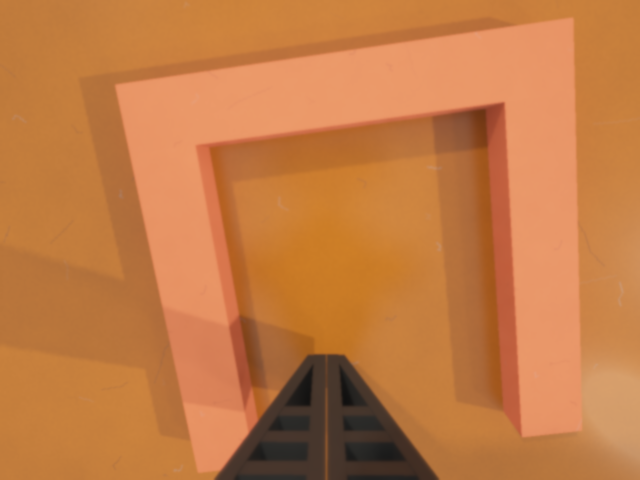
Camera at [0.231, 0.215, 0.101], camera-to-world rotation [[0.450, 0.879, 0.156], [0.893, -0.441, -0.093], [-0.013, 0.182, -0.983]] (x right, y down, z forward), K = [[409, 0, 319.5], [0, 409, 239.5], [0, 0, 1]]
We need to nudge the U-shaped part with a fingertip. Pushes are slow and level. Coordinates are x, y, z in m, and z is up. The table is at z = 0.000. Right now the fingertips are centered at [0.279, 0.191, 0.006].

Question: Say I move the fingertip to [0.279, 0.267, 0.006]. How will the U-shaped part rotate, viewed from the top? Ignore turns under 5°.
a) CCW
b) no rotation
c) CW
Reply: a

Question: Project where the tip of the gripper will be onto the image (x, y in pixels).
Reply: [617, 247]

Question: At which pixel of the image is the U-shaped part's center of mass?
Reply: [358, 221]

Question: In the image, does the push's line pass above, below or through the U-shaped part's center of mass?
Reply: Below it
